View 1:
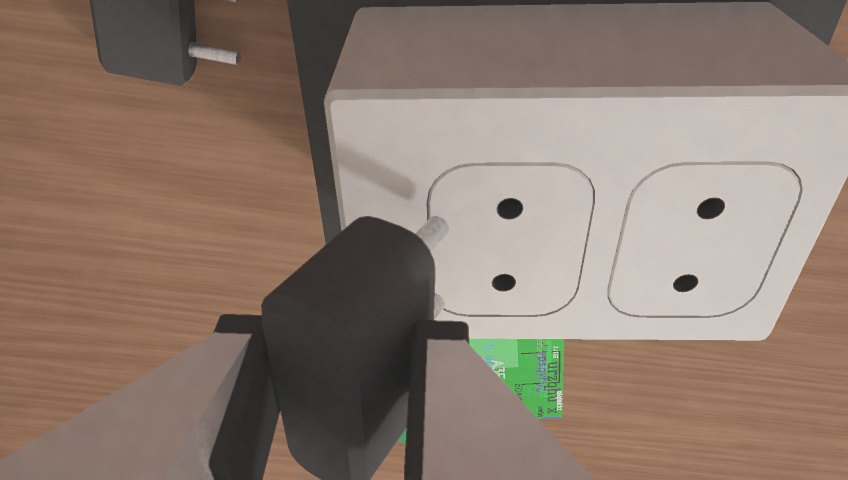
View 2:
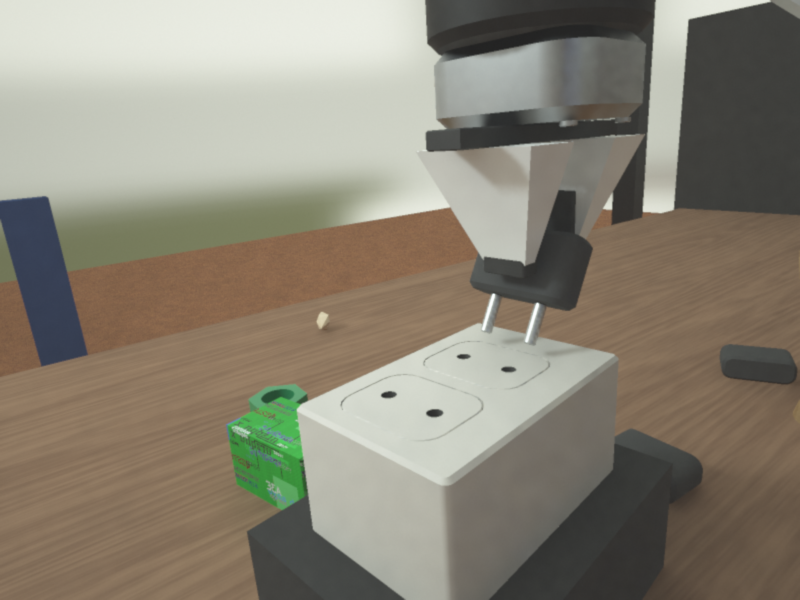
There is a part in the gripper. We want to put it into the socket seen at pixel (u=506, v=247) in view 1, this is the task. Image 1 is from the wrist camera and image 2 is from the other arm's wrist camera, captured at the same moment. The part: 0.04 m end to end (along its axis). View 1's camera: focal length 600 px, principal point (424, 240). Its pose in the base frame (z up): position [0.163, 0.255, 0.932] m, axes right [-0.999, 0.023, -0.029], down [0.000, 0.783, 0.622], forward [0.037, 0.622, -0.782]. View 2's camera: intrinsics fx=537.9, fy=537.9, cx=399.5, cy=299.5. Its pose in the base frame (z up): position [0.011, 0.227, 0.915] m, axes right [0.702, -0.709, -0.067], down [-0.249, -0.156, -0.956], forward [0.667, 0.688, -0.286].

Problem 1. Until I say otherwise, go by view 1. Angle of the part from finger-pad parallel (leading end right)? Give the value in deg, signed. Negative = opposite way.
28.3

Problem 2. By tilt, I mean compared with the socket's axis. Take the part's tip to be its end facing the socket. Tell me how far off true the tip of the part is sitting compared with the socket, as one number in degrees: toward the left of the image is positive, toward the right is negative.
-28.0°

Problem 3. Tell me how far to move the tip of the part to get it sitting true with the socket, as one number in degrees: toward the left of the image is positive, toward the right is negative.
28.0°

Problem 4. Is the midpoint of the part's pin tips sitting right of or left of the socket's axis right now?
left

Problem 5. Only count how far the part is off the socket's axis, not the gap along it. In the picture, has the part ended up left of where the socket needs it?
Yes

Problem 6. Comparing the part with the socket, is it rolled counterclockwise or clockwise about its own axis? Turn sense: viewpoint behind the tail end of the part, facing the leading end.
clockwise

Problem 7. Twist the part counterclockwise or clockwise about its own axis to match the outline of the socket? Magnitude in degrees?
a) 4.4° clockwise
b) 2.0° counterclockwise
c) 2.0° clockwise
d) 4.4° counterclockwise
b

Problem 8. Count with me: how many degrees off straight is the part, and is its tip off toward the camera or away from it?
4.1 degrees, away from the camera.

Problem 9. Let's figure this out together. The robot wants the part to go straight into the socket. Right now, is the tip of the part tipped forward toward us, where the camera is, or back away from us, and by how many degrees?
Back away from us, 4.1 degrees.

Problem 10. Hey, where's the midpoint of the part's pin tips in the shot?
(438, 264)

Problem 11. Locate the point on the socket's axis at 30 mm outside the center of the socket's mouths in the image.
(521, 365)

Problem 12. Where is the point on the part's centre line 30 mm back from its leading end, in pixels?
(348, 367)

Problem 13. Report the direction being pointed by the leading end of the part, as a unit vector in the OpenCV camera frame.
[0.50, -0.52, 0.69]

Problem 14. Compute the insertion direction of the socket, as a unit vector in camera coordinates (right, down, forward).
[0.03, -0.62, 0.78]

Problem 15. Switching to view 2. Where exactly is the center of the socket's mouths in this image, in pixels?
(485, 362)

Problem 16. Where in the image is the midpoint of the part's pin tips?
(506, 338)

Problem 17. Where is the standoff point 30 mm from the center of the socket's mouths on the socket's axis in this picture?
(483, 279)

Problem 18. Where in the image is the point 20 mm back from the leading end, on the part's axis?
(522, 285)

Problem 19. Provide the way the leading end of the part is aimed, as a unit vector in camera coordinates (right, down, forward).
[-0.29, 0.95, -0.04]

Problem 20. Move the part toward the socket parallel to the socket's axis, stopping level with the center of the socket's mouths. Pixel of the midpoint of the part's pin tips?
(506, 350)

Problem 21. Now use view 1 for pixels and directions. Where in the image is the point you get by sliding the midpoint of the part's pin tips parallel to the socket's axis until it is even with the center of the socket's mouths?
(438, 249)
